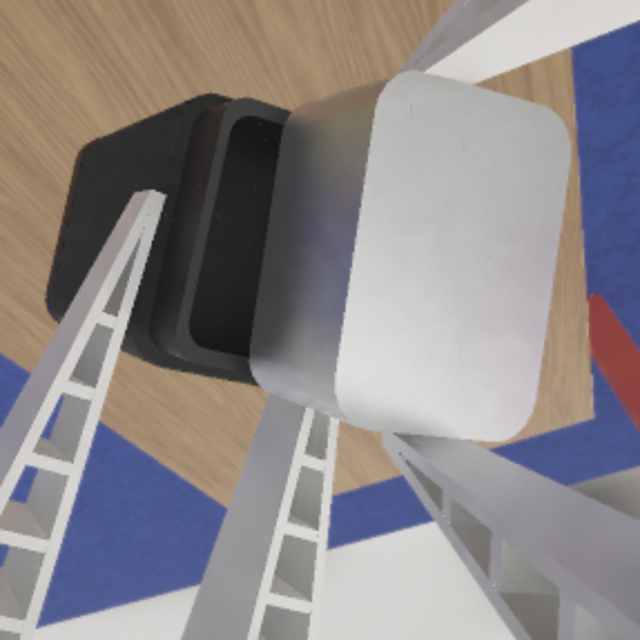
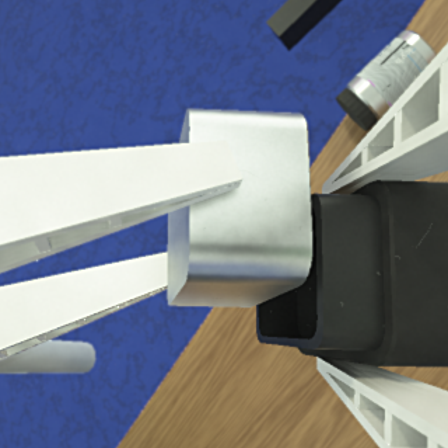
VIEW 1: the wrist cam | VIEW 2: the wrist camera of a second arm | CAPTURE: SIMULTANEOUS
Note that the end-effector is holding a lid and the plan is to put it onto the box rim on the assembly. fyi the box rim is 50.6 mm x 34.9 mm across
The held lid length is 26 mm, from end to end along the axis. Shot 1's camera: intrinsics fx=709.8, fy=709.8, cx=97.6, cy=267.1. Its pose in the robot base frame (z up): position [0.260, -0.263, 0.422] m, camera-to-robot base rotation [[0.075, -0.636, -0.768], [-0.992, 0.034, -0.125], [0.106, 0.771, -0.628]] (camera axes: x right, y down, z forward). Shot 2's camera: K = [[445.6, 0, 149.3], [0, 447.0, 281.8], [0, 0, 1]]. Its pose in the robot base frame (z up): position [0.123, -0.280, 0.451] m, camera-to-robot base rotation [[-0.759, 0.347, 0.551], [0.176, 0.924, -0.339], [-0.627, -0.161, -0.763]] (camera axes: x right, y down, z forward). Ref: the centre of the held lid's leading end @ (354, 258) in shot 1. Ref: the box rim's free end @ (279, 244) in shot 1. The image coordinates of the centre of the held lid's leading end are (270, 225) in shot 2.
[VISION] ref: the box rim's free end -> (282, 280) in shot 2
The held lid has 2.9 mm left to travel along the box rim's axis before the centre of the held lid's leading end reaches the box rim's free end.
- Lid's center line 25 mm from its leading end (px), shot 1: (456, 262)
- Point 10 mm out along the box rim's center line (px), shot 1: (310, 245)
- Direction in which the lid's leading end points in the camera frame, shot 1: [-0.31, -0.04, 0.95]
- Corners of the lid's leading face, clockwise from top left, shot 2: (306, 98), (315, 279), (245, 310), (243, 193)
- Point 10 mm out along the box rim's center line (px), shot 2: (245, 279)
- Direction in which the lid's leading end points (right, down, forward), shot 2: [1.00, 0.02, 0.04]
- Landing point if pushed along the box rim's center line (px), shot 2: (280, 225)
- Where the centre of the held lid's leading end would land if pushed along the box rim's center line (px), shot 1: (345, 257)
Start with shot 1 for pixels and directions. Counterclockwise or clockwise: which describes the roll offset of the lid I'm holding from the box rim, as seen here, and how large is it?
Counterclockwise, 4°.
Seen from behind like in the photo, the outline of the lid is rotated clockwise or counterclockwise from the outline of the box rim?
counterclockwise
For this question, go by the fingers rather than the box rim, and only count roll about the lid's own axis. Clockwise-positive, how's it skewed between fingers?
+7°
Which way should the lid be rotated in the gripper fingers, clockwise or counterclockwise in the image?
Counterclockwise
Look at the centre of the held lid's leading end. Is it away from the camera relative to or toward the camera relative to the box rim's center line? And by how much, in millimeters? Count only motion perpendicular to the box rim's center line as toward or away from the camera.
Away, 14.9 mm
